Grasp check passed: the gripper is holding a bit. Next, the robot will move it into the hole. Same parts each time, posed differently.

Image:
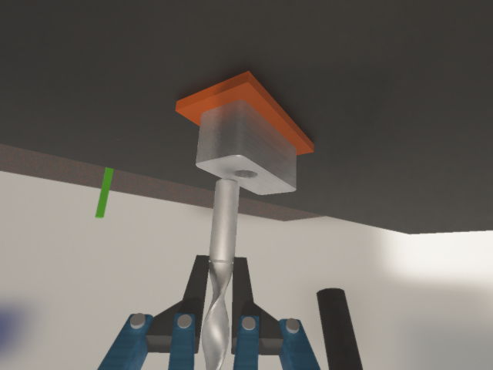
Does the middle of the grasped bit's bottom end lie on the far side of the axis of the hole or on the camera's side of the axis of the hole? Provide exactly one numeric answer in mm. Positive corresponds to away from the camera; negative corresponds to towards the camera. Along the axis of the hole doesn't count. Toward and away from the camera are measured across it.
3.6
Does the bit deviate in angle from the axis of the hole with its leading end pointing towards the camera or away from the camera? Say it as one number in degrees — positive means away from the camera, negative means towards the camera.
0.9
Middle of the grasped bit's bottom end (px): (228, 181)

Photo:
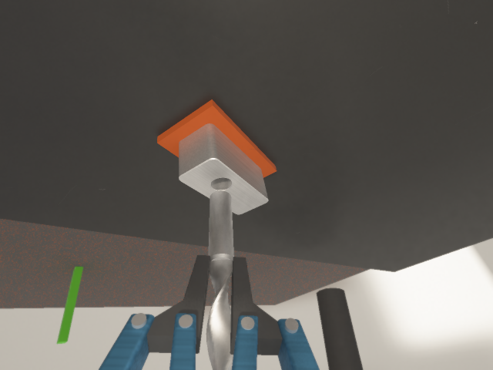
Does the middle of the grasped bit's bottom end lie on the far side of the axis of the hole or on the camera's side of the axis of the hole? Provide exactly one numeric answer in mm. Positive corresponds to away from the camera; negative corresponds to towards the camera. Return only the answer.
-0.9
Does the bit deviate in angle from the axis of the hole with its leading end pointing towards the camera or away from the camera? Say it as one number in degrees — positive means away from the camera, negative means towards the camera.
6.5
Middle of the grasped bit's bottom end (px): (220, 196)

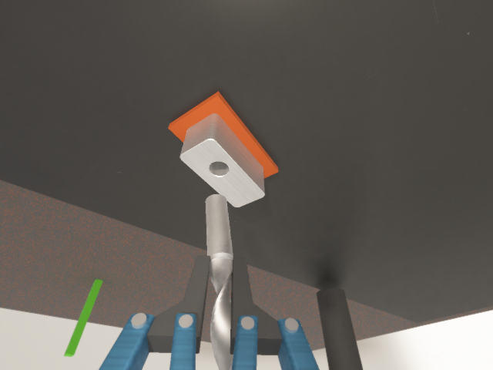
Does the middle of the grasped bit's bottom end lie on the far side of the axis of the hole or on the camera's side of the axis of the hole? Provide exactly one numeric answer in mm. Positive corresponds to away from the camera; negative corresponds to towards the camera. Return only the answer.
1.6
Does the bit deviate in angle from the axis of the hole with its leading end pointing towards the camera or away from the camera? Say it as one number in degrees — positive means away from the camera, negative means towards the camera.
4.5
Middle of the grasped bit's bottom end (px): (216, 199)

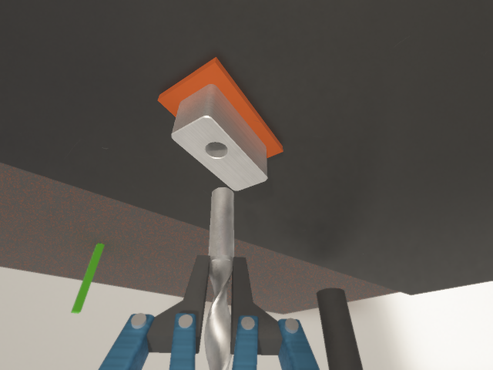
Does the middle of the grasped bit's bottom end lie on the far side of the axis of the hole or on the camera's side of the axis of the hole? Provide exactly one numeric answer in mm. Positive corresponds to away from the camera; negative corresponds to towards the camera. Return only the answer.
13.2
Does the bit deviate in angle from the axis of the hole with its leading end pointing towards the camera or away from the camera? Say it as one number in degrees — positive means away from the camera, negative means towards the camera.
1.3
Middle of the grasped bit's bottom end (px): (222, 192)

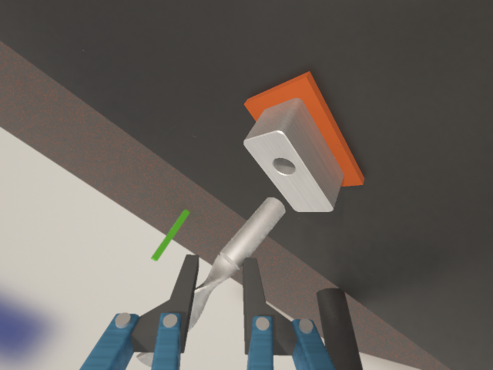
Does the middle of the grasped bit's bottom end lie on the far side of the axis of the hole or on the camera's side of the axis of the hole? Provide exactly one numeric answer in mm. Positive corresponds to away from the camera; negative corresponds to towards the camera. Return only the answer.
10.7
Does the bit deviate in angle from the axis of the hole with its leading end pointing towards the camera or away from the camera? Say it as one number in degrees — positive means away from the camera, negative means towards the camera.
-3.8
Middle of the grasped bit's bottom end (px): (277, 204)

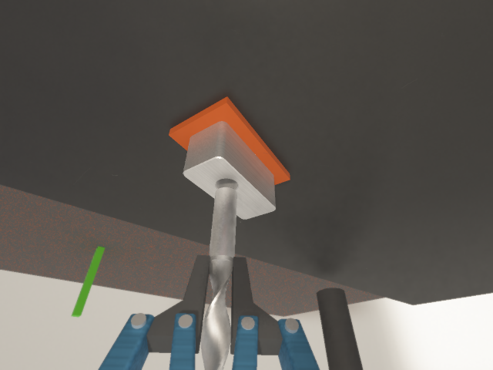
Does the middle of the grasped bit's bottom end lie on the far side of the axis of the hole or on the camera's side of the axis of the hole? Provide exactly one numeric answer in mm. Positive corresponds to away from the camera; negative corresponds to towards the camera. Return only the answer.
0.0
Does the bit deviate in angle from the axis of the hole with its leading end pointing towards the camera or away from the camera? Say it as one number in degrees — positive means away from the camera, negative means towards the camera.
0.0
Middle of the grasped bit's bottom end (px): (226, 191)
